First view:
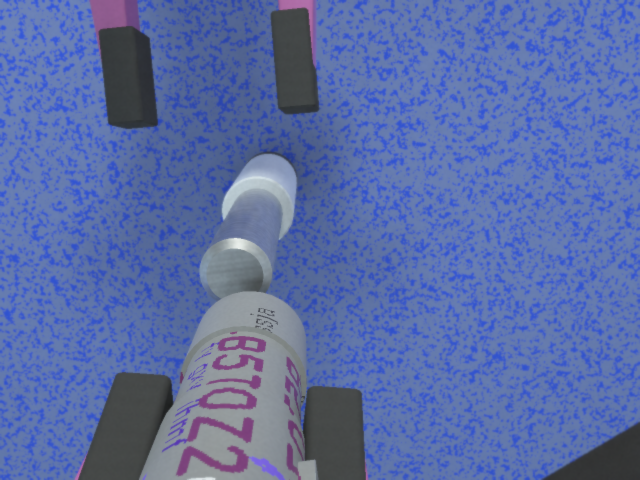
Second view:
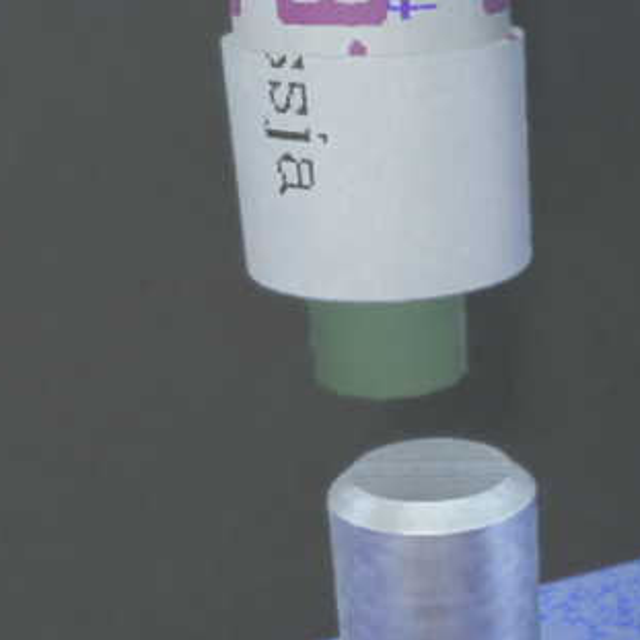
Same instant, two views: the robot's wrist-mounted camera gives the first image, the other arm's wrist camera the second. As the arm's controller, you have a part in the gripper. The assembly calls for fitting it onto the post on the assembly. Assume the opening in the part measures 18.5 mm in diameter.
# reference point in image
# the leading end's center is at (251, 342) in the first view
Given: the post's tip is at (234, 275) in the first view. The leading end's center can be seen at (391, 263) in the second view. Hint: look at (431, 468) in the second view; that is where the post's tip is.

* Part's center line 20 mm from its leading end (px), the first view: (242, 389)
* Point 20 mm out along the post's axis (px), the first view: (223, 307)
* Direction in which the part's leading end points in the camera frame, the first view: [-0.03, -0.27, 0.96]
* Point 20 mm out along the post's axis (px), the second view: (416, 228)
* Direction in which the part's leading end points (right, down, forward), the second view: [0.00, 0.90, 0.44]
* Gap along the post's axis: 14 mm
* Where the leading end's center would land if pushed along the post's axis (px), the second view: (401, 420)
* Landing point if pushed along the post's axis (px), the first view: (256, 316)
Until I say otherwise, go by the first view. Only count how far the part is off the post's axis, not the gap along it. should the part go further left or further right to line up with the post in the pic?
further left
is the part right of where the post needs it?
yes
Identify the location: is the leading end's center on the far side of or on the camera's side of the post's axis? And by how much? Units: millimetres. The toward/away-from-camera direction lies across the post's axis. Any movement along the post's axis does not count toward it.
9 mm to the far side
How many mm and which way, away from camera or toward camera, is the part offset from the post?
9 mm away from the camera.
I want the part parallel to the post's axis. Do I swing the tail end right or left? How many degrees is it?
0°
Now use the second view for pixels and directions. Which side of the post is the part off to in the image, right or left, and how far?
Left, 2 mm
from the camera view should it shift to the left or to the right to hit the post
to the right
